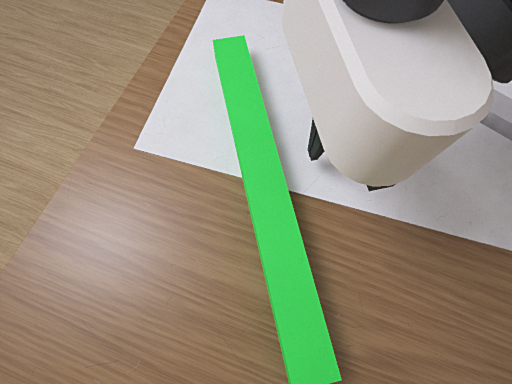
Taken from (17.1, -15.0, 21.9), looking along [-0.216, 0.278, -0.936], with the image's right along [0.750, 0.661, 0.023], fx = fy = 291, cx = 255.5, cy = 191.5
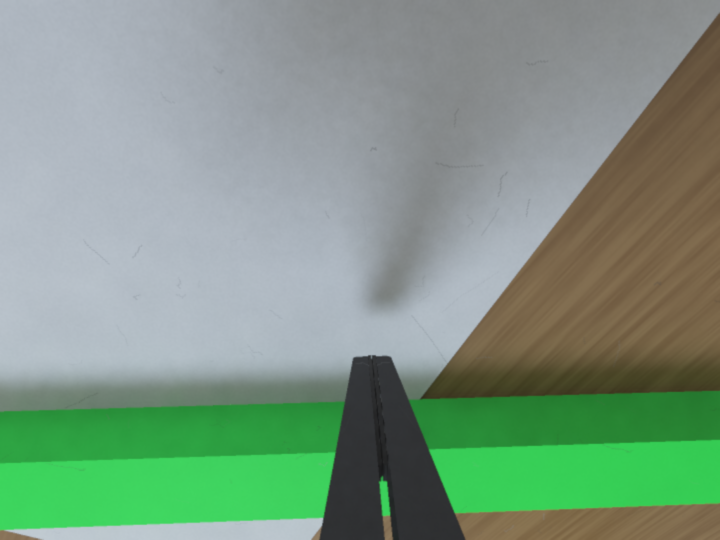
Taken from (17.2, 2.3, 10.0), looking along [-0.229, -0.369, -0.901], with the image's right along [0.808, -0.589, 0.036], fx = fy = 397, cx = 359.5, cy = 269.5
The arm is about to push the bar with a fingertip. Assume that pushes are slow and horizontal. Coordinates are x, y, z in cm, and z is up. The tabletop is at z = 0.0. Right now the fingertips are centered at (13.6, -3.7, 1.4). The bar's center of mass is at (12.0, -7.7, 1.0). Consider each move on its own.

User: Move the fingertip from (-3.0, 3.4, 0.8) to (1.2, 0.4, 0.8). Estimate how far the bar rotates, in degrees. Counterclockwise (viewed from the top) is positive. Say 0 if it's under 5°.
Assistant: 0

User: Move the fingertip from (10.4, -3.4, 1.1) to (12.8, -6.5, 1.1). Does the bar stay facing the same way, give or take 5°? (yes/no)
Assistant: yes
